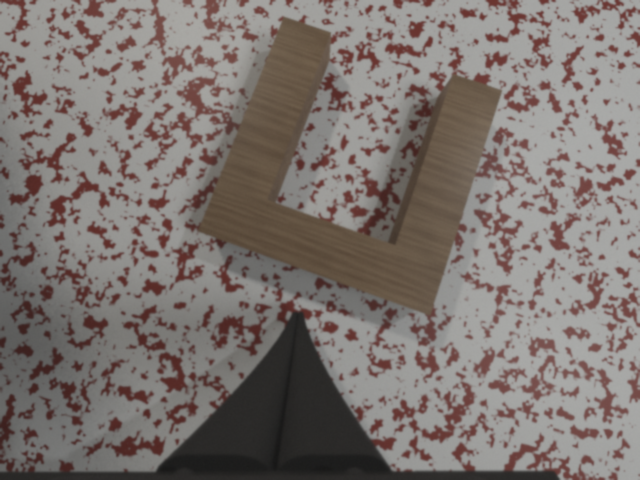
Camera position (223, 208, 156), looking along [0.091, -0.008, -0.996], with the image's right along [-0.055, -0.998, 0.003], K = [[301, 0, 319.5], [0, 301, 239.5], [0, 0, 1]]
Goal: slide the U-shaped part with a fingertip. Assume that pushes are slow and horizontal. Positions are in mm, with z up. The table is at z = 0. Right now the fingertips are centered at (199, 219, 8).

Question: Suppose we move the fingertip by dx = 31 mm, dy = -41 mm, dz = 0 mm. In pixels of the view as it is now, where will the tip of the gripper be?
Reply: (378, 250)

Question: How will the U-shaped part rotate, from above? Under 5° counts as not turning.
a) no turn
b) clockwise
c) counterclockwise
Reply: c
